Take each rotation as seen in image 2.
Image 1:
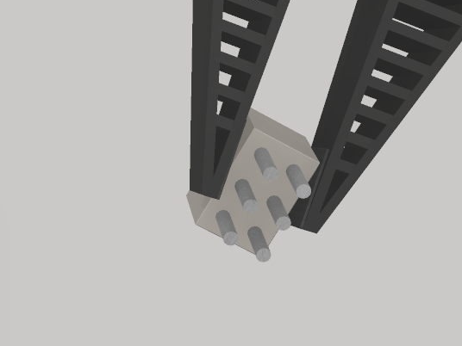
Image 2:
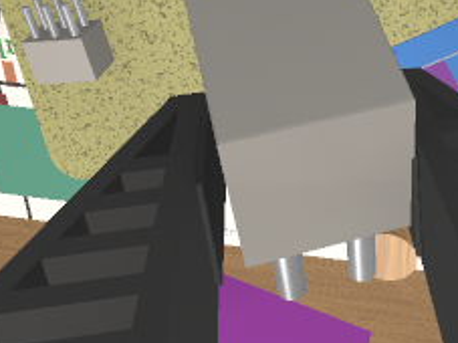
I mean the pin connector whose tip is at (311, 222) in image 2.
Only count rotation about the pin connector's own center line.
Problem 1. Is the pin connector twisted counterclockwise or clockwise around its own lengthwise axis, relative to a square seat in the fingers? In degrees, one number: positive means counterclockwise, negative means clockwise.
8
